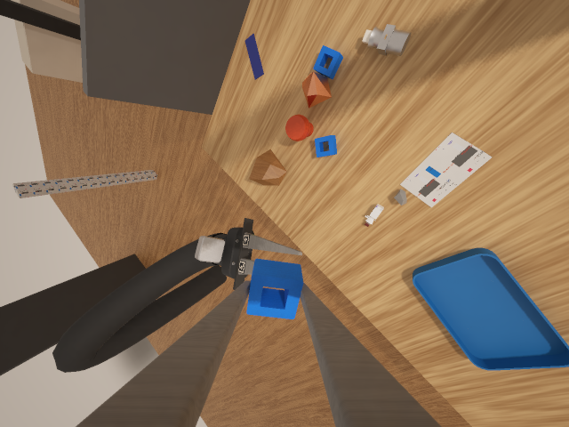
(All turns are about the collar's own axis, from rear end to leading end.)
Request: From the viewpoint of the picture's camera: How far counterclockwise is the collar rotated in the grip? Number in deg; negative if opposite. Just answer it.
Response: -7
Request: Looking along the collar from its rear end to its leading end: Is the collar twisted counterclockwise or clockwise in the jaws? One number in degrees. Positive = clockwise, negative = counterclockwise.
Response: 7
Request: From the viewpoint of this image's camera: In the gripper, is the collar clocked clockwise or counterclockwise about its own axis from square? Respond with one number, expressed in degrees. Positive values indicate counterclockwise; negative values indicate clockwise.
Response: -7
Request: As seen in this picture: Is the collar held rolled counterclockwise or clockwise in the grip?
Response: clockwise
